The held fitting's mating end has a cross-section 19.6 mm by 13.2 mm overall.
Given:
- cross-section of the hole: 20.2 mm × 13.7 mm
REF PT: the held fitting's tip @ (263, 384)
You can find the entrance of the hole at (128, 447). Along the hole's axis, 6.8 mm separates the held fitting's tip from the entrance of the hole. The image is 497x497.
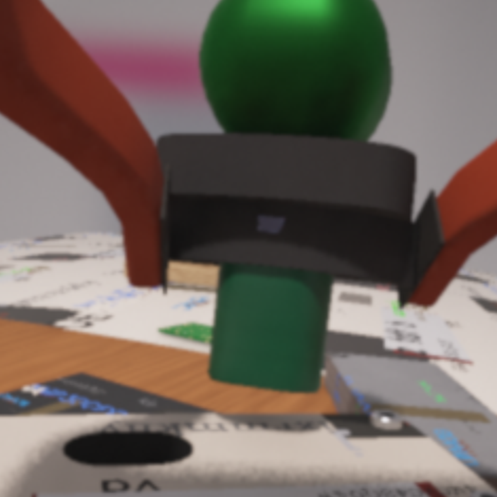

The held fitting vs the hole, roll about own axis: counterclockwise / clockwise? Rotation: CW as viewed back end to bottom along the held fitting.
Clockwise

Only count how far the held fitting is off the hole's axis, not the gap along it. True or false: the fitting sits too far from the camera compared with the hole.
True

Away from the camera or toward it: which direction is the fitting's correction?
Toward the camera.

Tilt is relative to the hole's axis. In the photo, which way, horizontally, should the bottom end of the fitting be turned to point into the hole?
Right

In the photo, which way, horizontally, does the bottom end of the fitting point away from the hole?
Left

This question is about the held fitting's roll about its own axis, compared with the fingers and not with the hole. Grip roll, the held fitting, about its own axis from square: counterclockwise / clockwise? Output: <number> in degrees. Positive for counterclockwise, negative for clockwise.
-20.2

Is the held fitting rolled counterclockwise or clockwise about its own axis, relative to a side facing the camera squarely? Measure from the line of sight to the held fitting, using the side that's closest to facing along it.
Clockwise

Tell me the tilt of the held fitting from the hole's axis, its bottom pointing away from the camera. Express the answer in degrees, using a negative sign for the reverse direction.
-9.0

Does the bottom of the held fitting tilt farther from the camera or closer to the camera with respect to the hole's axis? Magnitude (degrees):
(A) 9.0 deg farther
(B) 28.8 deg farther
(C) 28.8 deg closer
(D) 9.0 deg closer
D
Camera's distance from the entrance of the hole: 9.5 cm
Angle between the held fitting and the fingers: 59.3 deg
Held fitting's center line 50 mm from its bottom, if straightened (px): (289, 87)
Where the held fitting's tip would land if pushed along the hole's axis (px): (259, 422)
